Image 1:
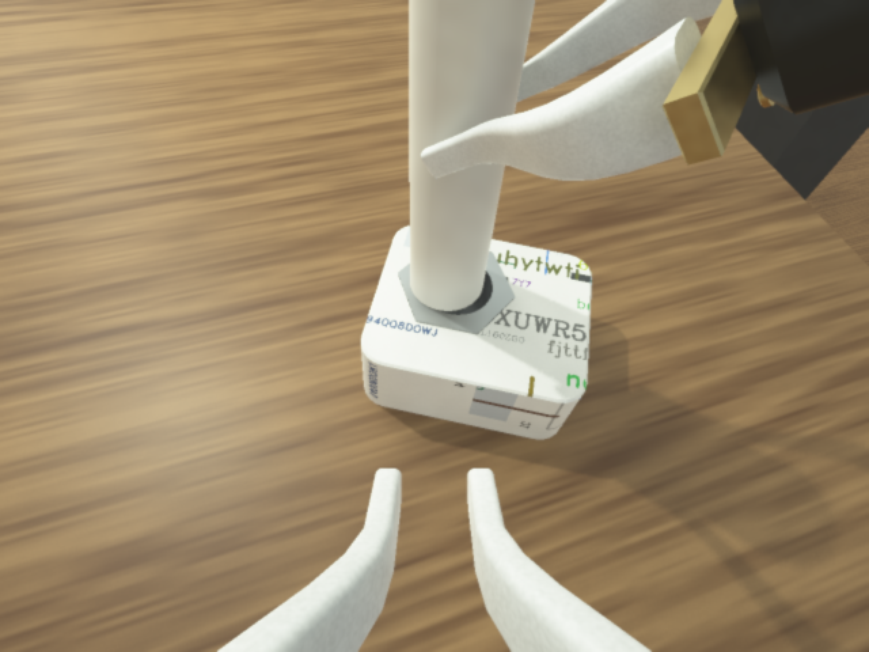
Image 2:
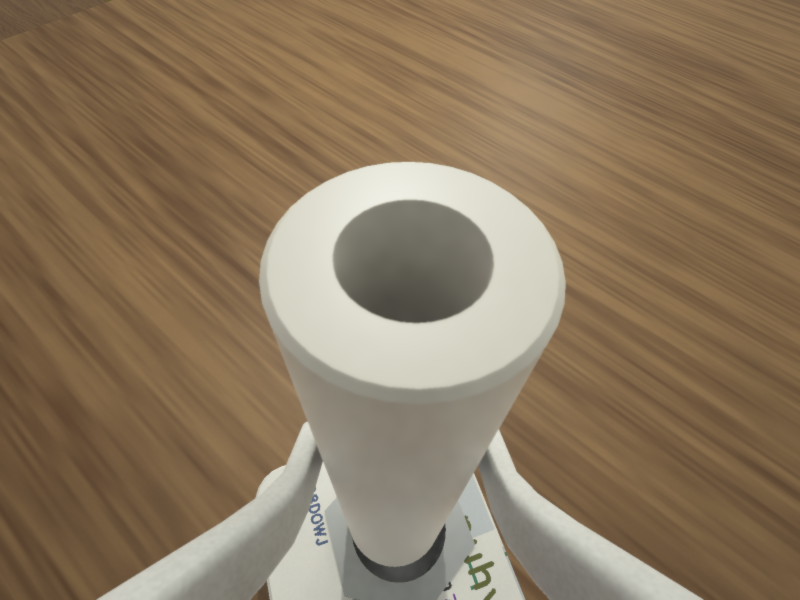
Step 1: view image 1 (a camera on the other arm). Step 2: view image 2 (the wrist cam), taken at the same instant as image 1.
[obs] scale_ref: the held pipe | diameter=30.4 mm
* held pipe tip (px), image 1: (446, 280)
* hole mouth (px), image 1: (456, 284)
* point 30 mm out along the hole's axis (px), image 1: (465, 234)
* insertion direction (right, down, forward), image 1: [-0.07, 0.55, 0.83]
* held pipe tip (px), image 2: (394, 513)
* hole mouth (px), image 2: (398, 527)
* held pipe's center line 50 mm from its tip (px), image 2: (397, 472)
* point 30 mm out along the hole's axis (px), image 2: (403, 512)
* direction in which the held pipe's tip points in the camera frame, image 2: [-0.02, 0.57, 0.82]
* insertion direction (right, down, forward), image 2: [-0.04, 0.55, 0.84]
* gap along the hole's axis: 1.1 mm
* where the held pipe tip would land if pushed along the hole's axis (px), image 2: (394, 514)
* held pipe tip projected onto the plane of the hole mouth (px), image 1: (446, 282)
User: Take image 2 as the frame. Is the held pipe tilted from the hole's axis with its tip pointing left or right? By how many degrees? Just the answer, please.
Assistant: right, 1 deg
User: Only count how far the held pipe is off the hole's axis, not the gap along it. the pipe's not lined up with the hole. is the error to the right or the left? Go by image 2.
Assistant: to the left
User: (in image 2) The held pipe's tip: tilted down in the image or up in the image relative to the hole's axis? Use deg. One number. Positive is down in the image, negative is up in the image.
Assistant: 2
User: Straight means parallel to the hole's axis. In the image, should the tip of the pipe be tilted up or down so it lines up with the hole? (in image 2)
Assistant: up
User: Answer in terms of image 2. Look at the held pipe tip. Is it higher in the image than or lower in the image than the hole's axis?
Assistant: higher
